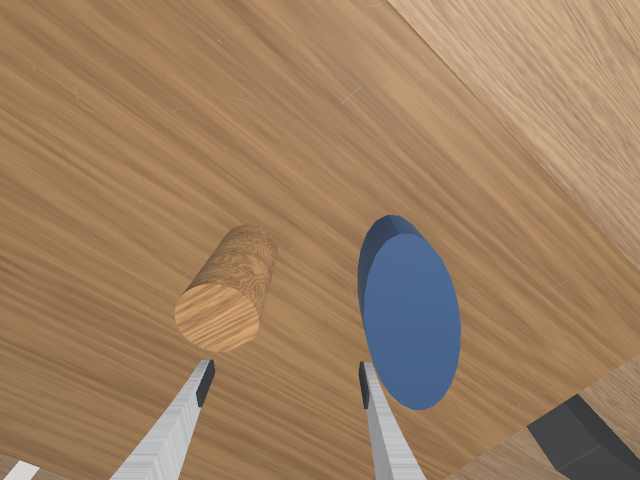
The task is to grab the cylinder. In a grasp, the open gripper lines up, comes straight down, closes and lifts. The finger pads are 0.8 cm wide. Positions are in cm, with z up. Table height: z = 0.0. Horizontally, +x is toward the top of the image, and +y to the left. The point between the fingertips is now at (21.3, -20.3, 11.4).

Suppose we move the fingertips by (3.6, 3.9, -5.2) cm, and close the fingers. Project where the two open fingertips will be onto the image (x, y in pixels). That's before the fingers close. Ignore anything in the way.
(165, 248) and (282, 251)

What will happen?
It slips out as the fingers close.

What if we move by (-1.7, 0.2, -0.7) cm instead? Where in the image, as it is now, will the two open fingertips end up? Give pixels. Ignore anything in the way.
(220, 379) and (352, 381)

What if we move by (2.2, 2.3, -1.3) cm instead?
(168, 309) and (309, 312)

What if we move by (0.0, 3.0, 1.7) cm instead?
(129, 399) and (293, 400)

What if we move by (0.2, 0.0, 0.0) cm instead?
(214, 362) and (359, 364)
